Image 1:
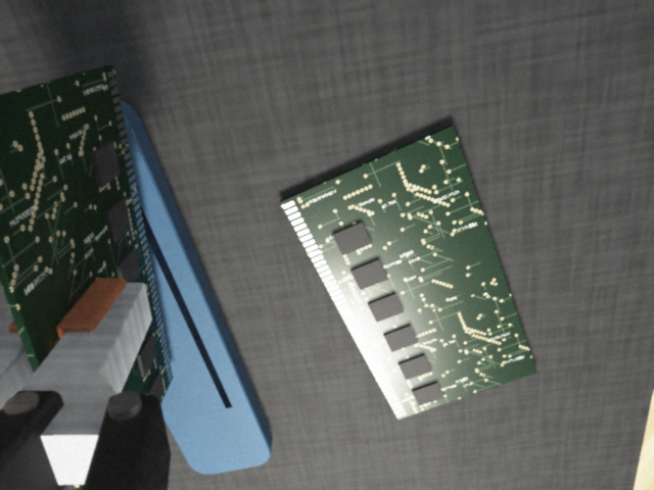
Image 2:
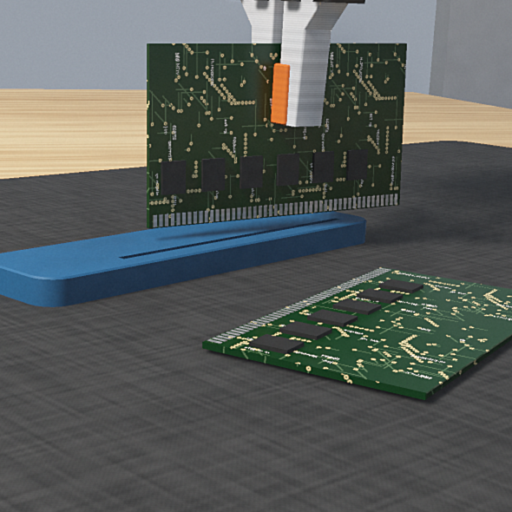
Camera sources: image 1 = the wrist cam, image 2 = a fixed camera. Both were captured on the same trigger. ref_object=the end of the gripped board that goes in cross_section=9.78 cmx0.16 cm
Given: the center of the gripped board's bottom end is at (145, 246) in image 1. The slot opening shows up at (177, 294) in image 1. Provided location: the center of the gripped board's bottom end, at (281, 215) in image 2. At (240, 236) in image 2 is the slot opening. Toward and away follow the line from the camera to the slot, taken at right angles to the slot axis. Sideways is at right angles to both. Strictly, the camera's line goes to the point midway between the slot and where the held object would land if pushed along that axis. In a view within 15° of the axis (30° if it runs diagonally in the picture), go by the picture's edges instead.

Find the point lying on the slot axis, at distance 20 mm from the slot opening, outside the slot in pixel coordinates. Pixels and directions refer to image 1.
(157, 334)
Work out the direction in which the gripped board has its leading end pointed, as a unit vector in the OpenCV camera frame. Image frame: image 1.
[0.02, -0.46, 0.89]
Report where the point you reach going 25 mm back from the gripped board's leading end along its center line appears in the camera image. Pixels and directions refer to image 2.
(283, 137)
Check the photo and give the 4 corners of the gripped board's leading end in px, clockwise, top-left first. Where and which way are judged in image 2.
(154, 227), (390, 205), (393, 205), (156, 228)
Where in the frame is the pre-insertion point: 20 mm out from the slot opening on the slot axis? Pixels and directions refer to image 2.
(243, 171)
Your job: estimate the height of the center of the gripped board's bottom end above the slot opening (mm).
4.2 mm
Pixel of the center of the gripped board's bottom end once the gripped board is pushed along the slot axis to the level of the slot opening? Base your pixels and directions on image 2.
(280, 228)
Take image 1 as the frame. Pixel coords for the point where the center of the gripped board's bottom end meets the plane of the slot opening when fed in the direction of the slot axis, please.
(150, 240)
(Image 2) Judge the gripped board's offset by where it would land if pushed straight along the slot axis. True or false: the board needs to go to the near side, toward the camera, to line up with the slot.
True
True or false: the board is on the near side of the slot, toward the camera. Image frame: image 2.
False
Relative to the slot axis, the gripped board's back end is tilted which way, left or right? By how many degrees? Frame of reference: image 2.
Left, 1.7 degrees
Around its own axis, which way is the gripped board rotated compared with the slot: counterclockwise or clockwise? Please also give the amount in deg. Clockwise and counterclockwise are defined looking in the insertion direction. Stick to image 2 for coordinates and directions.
Clockwise, 13.9 degrees
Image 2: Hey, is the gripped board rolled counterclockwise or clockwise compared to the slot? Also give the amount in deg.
Clockwise, 13.9 degrees
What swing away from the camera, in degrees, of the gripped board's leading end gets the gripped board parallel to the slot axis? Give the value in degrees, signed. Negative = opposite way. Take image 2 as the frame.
1.5
